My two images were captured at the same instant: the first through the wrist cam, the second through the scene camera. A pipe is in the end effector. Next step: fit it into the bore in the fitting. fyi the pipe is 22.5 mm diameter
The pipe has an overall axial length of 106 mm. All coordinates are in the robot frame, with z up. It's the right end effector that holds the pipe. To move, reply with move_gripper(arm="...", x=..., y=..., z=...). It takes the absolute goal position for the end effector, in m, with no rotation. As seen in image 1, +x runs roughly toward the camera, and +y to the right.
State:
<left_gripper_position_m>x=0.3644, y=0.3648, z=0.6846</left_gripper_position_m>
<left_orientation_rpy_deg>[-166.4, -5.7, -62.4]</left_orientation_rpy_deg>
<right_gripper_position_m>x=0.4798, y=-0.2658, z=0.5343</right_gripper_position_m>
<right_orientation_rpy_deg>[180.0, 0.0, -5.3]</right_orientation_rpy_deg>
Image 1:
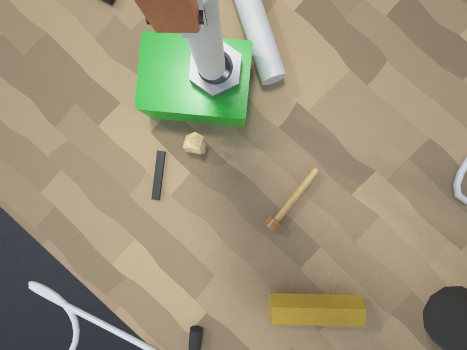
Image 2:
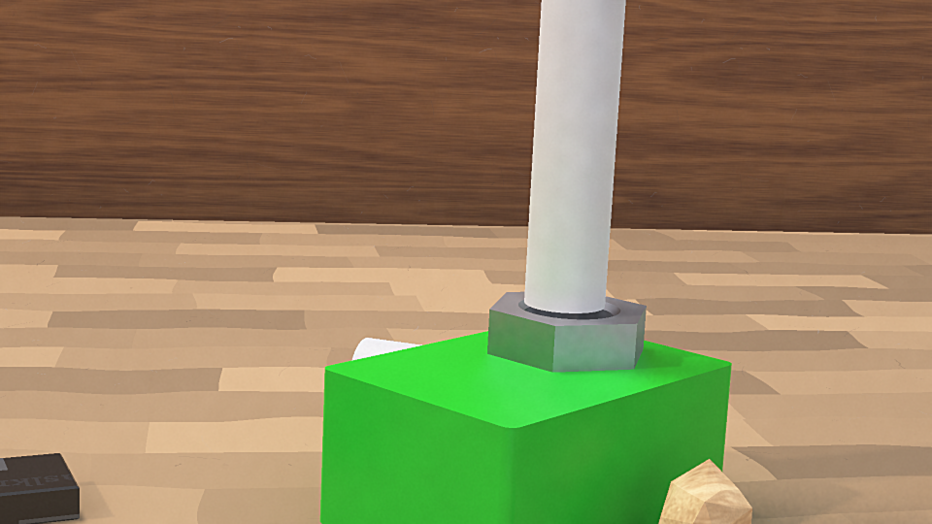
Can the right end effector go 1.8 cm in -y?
move_gripper(arm="right", x=0.4798, y=-0.2838, z=0.5343)

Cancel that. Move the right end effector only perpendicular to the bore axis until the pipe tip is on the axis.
move_gripper(arm="right", x=0.4799, y=-0.2630, z=0.5343)
